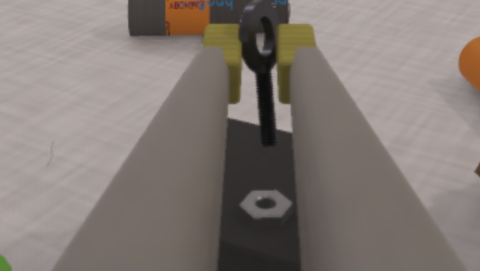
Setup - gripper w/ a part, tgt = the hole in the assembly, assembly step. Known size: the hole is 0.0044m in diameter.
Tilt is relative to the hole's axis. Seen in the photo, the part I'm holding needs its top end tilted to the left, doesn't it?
No
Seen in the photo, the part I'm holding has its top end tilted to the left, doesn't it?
Yes
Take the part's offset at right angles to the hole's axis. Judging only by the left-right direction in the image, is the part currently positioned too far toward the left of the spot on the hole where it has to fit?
No
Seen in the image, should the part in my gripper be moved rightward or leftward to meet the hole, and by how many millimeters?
Leftward, 0.7 mm
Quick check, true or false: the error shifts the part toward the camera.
False
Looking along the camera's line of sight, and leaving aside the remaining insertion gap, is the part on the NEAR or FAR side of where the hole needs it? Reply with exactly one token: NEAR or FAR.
FAR
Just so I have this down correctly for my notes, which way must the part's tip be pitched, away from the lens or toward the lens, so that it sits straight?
Away
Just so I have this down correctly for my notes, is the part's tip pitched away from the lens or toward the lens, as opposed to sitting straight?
Toward
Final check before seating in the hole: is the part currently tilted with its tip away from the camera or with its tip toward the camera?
It is tilted with its tip 15° toward the camera.
